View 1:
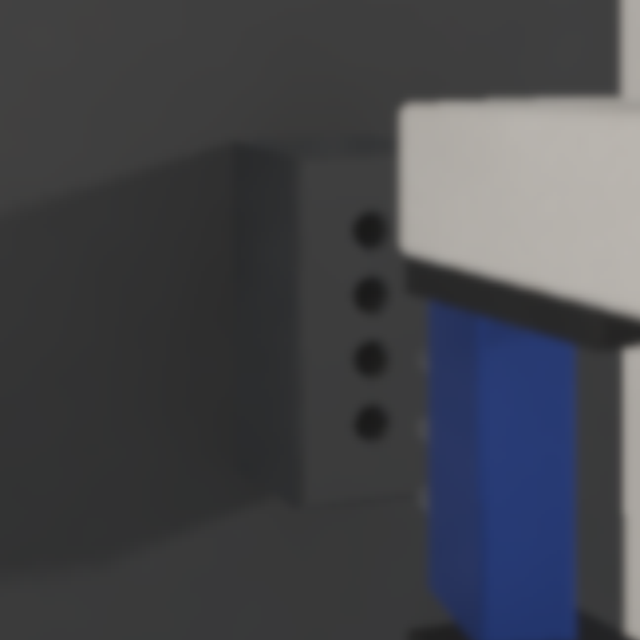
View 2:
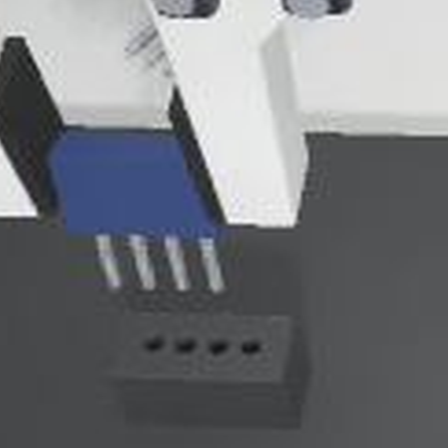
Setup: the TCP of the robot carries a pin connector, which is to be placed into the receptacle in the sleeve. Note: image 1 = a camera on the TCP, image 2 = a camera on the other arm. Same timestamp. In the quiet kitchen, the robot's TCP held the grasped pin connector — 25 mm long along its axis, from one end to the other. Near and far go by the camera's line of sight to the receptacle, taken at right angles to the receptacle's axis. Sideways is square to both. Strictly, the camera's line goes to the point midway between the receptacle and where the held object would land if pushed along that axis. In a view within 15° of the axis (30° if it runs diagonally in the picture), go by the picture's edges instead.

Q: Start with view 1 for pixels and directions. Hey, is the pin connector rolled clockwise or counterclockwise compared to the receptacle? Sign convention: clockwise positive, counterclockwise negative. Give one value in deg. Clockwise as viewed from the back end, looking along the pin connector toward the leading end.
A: 0
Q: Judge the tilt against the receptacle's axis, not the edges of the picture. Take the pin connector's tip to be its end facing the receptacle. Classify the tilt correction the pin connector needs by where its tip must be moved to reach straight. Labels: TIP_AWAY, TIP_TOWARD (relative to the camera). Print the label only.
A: TIP_TOWARD
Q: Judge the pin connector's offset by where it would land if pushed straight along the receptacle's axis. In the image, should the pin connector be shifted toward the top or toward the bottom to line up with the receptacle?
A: Toward the top
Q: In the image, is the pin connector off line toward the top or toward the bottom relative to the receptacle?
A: Toward the bottom
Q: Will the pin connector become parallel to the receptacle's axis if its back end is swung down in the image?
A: No
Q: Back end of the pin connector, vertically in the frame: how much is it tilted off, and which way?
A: 5°, down
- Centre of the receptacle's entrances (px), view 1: (371, 328)
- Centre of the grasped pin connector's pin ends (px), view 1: (431, 393)
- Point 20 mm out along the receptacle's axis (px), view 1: (489, 374)
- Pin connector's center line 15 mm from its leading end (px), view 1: (485, 440)
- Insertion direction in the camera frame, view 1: [-0.37, 0.00, 0.93]
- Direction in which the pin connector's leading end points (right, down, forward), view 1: [-0.17, -0.01, 0.99]
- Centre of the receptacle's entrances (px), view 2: (201, 344)
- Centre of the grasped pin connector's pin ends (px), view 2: (166, 285)
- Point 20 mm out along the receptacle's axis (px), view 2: (169, 264)
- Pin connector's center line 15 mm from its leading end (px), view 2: (144, 203)
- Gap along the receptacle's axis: 13.3 mm
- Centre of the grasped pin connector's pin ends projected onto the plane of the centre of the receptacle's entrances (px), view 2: (187, 337)
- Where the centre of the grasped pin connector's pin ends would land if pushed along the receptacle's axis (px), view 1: (356, 360)
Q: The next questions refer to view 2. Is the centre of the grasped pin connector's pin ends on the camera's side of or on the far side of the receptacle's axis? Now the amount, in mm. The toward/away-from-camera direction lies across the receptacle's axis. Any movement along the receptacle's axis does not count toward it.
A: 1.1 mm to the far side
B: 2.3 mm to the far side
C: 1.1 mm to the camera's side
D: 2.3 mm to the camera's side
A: B
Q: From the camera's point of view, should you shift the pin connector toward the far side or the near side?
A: The near side
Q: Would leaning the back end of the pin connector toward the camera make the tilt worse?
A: No
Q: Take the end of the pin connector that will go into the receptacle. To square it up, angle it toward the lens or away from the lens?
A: Away from the lens
